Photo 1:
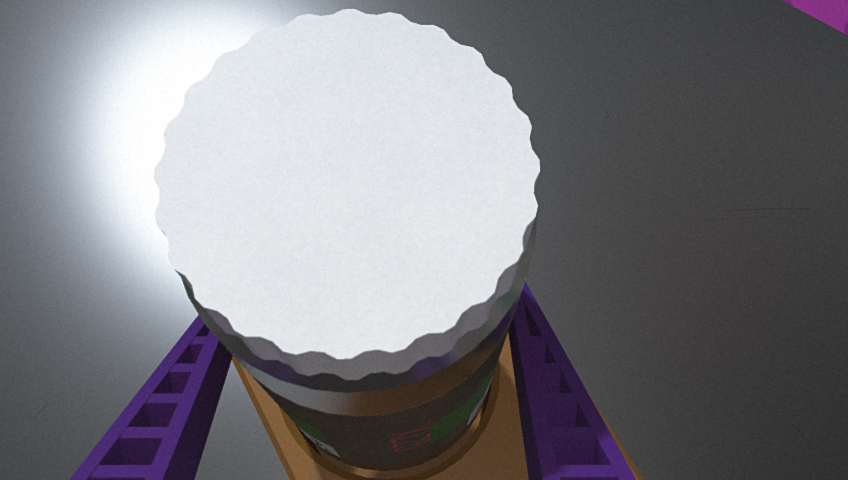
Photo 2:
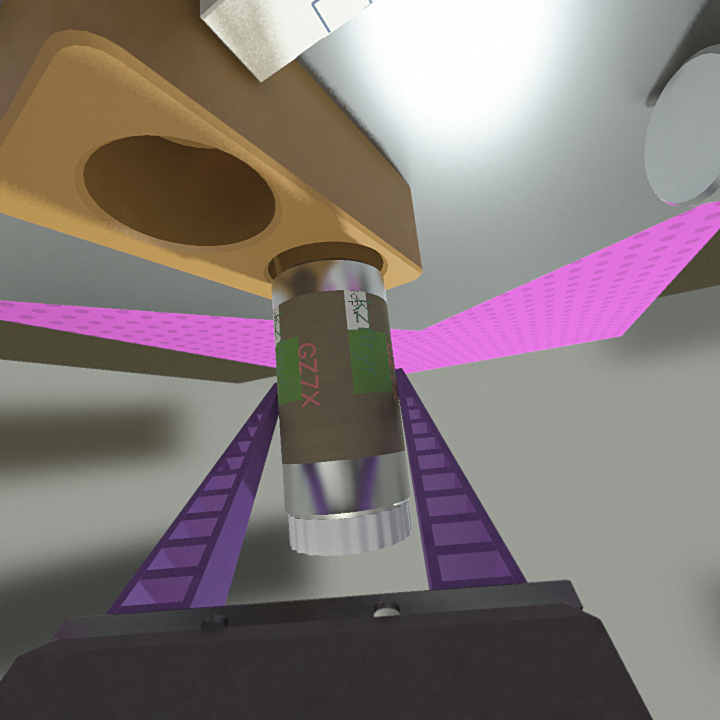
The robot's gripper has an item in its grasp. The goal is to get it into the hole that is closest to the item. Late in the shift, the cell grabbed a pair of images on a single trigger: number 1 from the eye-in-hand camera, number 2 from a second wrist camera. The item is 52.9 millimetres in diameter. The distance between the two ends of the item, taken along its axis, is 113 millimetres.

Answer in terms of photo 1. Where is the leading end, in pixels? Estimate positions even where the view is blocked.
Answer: (386, 365)
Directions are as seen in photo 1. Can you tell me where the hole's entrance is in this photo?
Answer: (387, 369)
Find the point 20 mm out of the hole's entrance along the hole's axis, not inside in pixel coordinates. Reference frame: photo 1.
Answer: (383, 351)
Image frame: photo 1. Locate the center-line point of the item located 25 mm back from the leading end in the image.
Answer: (381, 340)
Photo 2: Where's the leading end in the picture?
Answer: (328, 282)
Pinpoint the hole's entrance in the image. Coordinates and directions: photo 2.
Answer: (326, 273)
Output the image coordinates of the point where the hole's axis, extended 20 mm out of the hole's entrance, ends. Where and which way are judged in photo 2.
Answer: (330, 313)
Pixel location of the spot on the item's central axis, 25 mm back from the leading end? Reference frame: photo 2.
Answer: (332, 332)
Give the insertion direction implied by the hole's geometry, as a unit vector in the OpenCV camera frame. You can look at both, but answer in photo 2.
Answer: [-0.10, -0.97, 0.20]
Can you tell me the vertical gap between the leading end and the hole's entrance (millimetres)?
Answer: 4.5
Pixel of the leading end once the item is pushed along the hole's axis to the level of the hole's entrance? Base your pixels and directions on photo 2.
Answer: (327, 273)
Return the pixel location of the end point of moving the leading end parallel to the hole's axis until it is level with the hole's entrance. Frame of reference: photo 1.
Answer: (387, 369)
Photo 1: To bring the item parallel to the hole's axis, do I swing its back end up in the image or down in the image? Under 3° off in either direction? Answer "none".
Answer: none
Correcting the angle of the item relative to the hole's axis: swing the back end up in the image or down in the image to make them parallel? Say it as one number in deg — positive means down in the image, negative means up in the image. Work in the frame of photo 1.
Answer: 0
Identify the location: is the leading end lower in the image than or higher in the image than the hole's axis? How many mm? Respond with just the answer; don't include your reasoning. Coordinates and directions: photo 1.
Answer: 0.1 mm higher
